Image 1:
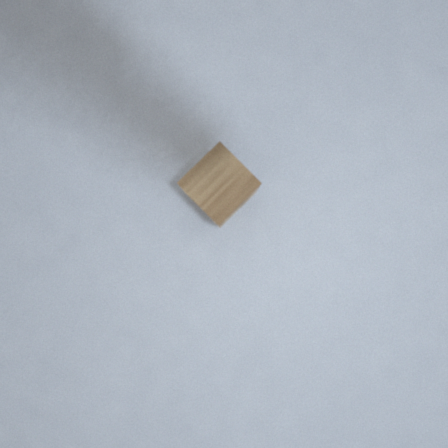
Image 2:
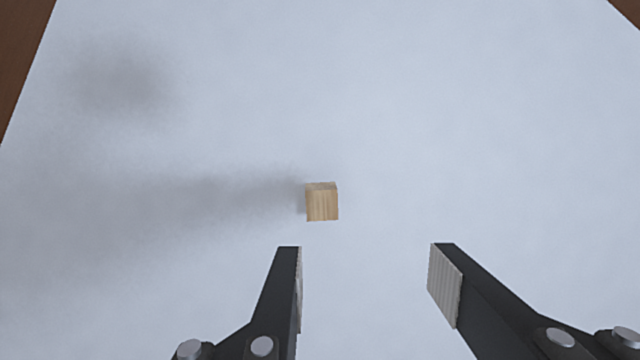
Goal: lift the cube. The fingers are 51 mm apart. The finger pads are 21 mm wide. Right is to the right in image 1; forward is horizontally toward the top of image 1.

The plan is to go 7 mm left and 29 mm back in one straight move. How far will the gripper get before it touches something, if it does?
All the way
